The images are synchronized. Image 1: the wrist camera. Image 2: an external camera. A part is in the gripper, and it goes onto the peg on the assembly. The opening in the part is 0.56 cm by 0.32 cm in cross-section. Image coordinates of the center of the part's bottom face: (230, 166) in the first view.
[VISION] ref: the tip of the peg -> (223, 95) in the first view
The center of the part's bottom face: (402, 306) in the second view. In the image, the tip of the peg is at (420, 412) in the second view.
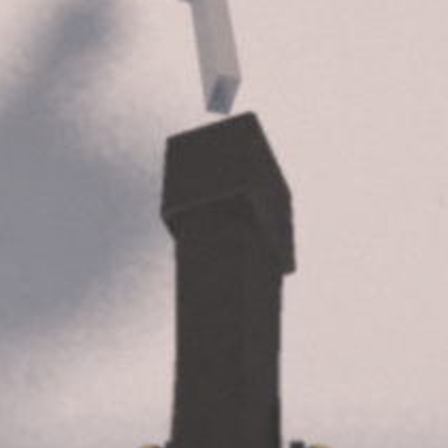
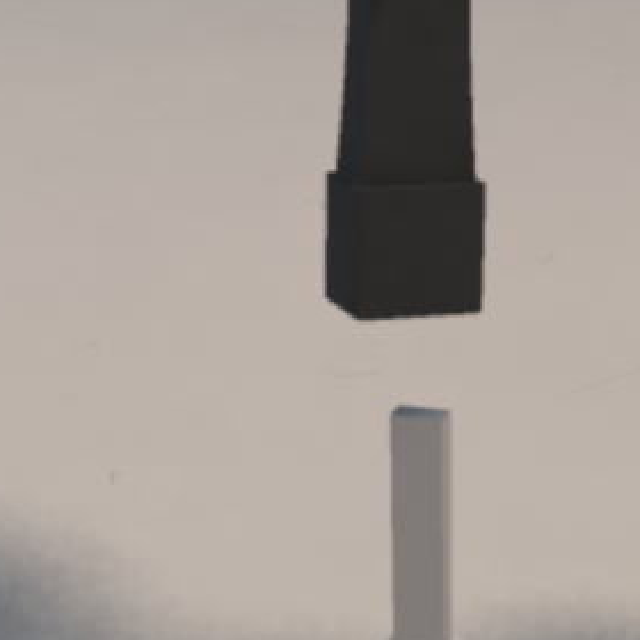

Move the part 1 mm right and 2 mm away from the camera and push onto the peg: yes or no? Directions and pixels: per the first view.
No. That move goes the wrong way. Swing the part's tail end 6° right and 2° away from the camera, pivoting on its leading end. Twist it 38° clockwise, as seen from its tail end. Move the part 1 mm right and 2 mm toward the camera. Then guide it straight on.

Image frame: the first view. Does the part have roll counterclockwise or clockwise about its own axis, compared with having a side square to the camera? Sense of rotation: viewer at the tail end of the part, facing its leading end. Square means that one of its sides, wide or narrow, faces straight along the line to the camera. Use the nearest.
counterclockwise

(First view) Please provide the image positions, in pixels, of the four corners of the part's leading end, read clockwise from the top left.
(163, 136), (254, 107), (293, 195), (208, 220)

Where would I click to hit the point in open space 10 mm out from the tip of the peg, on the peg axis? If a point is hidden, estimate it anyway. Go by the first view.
(233, 151)

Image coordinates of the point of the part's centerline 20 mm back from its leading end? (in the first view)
(229, 300)

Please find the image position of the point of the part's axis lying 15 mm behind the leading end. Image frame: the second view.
(405, 147)

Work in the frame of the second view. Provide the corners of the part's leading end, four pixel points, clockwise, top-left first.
(322, 298), (446, 290), (484, 314), (356, 322)

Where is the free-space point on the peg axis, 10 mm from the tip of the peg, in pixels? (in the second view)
(419, 313)

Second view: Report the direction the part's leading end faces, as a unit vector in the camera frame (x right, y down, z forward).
[-0.01, 0.96, 0.29]

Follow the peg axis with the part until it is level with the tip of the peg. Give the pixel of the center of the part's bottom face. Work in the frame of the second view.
(403, 411)

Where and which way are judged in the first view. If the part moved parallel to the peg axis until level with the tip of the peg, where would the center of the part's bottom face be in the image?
(220, 107)

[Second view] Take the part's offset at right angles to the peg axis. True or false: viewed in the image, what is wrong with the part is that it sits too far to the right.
False
